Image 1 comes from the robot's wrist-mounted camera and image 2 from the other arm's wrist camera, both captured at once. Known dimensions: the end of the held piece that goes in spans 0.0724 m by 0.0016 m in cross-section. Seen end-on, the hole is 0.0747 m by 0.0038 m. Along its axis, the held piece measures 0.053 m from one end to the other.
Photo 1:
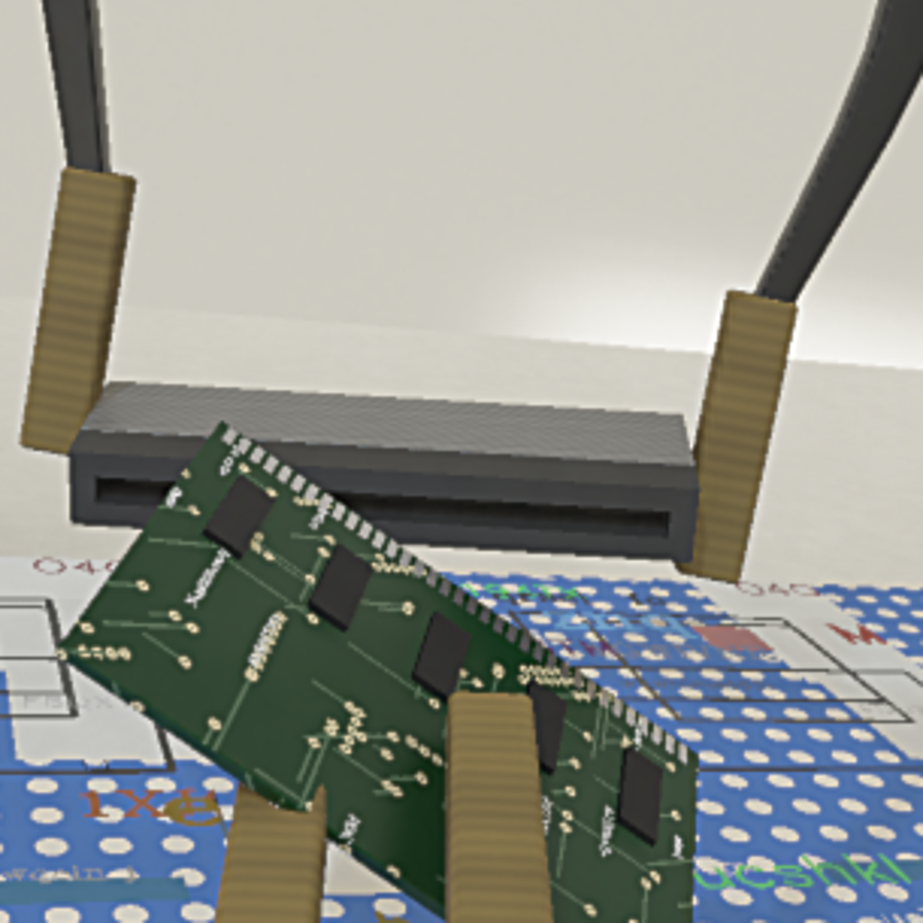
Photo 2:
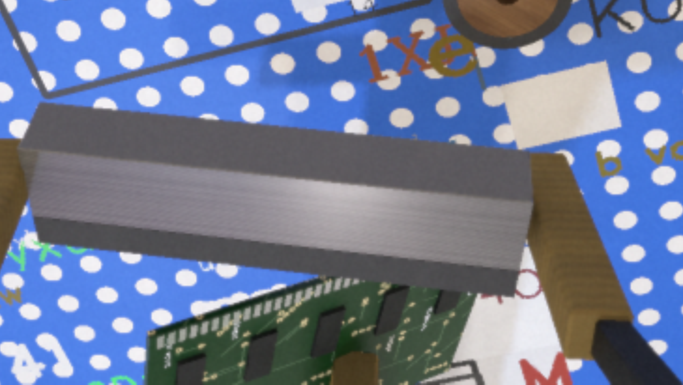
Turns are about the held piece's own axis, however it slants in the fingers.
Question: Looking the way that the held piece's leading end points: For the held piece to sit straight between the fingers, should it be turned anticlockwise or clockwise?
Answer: anticlockwise
